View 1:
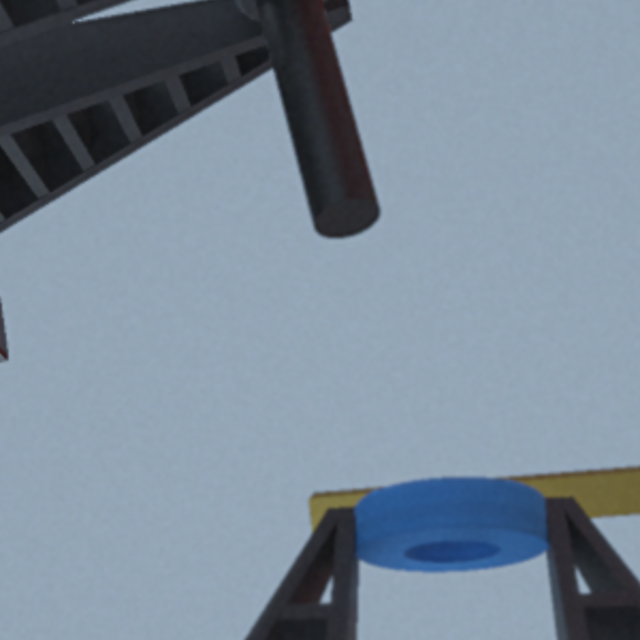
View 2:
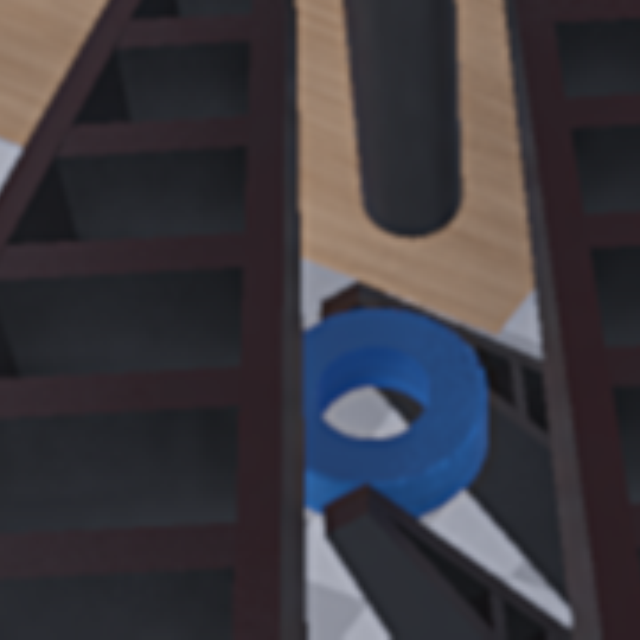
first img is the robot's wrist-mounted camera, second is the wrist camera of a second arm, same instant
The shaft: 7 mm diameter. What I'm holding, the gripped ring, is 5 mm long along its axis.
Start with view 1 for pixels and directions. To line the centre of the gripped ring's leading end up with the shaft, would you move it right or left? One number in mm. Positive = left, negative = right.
2.4

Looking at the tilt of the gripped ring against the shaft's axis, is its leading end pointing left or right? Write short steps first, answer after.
Leading end at (449, 503)
10 mm back along its center line: (454, 606)
If it were straight, that would be at (476, 602)
The difference has a component of 22.6 px left
At about 10.71 px/mm, that's 22.6 / 10.71 = 2.1 mm
Its tail end leans asin(2.1 / 10) = 12° that way, so its leading end points right
Final answer: right

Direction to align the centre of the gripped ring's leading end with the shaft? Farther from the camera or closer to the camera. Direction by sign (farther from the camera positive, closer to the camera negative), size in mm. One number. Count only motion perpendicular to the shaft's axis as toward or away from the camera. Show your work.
View 1: leading end at (449, 503), shaft at (347, 219)
View 2: leading end at (373, 390), shaft at (411, 194)
Let g be the gap along the axis, d the offset away from view 1's camera, and s the offset to the right in view 1
s ≈ 2.4 mm
In view 1 it looks 28.1 mm out along the axis: 0.86 g + 0.51 d - 0.01 s = 28.1
In view 2 it looks -4.1 mm across the axis (right is positive): -1.0 d + 0.04 s = -4.1
Solving: g = 30.2 mm, d = 4.2 mm
Final answer: -4.2
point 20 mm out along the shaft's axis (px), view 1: (395, 398)
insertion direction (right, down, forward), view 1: [-0.23, -0.93, 0.30]
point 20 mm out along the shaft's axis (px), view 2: (421, 349)
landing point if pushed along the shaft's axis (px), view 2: (350, 167)
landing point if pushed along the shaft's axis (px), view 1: (375, 233)
